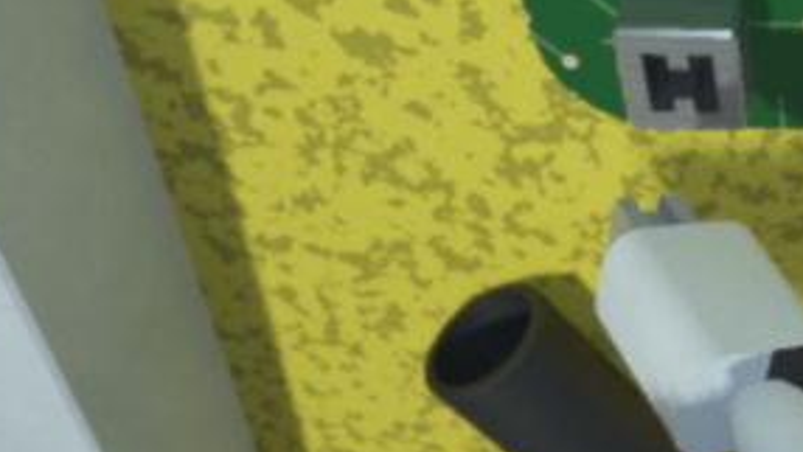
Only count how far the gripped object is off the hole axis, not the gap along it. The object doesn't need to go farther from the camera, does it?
No, it doesn't.

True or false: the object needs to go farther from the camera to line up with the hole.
False

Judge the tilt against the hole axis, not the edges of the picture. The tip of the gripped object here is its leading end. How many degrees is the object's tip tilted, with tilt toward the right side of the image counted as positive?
-29°

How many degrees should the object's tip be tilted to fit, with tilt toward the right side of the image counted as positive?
29°

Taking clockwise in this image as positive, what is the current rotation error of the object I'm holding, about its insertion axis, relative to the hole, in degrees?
+19°

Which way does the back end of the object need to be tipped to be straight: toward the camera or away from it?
The back end needs to be tipped away from the camera.

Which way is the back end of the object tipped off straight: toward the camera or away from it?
The back end is tipped toward the camera.

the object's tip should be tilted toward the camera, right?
yes

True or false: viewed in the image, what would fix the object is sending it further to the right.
True
